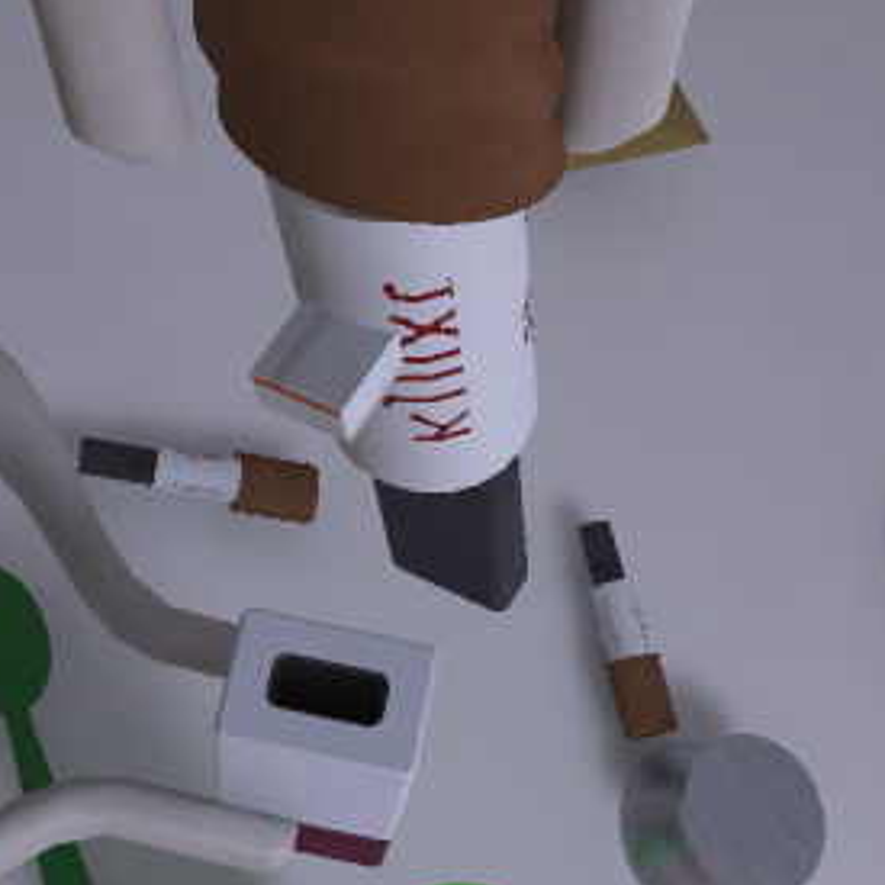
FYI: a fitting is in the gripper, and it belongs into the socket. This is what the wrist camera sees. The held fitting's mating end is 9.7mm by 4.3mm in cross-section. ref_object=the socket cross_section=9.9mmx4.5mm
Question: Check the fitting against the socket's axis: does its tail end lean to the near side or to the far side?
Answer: Far side
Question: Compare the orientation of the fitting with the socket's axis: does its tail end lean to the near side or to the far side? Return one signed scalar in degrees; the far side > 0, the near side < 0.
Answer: +1.5
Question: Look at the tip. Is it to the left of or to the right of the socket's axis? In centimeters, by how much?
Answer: Right, 0.80 cm
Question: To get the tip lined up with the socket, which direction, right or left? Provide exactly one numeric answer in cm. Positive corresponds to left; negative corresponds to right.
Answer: +0.80
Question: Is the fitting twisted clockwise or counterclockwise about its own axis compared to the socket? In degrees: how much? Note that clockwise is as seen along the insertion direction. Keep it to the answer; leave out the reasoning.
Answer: Clockwise, 19.9 deg
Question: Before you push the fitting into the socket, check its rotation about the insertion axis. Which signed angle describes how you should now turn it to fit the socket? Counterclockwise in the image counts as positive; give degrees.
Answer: +19.9°
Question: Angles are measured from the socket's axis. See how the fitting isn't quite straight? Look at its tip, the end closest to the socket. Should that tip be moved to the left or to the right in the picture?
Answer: Left
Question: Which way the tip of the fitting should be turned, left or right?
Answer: It should be turned to the left.
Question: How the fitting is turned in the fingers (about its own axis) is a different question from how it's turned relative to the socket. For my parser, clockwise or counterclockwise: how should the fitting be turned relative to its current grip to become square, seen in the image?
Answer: counterclockwise
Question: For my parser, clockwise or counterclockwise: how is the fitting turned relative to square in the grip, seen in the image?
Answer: clockwise
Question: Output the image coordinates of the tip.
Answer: [460, 568]
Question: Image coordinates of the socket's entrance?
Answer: [327, 689]
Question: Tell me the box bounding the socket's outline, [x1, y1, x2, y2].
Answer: [268, 655, 386, 724]
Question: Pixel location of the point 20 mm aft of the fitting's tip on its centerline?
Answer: [433, 407]
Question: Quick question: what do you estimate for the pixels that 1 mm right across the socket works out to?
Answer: 11.1
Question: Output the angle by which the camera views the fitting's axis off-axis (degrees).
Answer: 30.1 deg
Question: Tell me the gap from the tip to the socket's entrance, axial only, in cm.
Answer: 2.99 cm
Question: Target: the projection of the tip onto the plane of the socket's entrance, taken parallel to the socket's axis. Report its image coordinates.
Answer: [414, 709]
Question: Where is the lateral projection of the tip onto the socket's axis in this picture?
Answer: [353, 543]
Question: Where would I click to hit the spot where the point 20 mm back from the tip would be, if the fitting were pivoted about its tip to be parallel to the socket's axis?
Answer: [505, 427]
